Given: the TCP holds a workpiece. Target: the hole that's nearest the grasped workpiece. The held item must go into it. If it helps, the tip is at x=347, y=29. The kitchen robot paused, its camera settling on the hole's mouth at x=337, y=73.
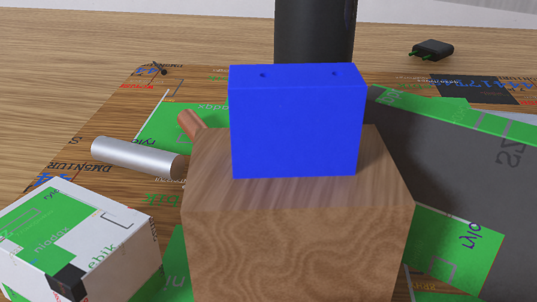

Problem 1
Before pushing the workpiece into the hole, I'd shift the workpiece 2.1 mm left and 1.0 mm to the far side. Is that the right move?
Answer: No. Swing the workpiece's upper end 7 deg to the far side, pivoting on its tip. Then make that move, and push it straight in.
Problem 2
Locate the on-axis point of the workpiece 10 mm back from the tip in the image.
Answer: x=349, y=2
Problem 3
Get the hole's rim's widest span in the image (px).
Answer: 11 px
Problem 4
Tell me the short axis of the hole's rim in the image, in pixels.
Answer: 4 px
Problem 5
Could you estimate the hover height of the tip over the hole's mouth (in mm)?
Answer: 17.5 mm
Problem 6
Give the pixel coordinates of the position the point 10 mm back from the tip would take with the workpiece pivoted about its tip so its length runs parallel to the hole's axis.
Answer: x=350, y=1
